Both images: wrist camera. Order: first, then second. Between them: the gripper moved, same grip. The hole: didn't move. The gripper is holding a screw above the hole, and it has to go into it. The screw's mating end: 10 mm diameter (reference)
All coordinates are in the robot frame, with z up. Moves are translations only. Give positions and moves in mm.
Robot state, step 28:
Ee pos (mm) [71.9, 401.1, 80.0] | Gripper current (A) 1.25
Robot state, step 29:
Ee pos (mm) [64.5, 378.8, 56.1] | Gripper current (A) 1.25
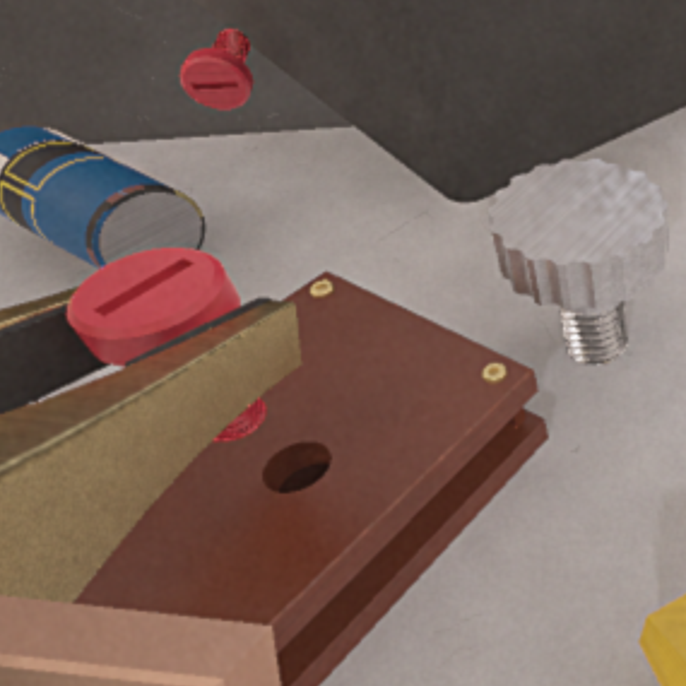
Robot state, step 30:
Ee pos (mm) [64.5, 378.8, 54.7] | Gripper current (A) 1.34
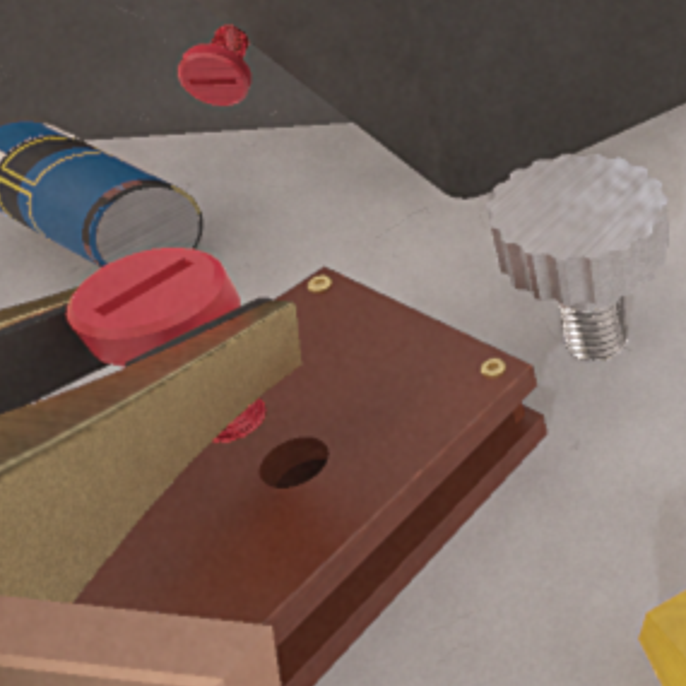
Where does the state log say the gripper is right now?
[64.5, 378.8, 54.7]

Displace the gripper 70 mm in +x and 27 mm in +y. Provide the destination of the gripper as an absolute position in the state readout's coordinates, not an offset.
[134.5, 405.8, 54.7]

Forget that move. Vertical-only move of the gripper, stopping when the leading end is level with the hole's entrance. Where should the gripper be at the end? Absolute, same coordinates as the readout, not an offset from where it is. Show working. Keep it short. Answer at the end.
Now at [64.5, 378.8, 54.7]
Move by [0.0, 0.0, -11.5]
x: 64.5 + 0.0 = 64.5
y: 378.8 + 0.0 = 378.8
z: 54.7 - 11.5 = 43.2
So: [64.5, 378.8, 43.2]
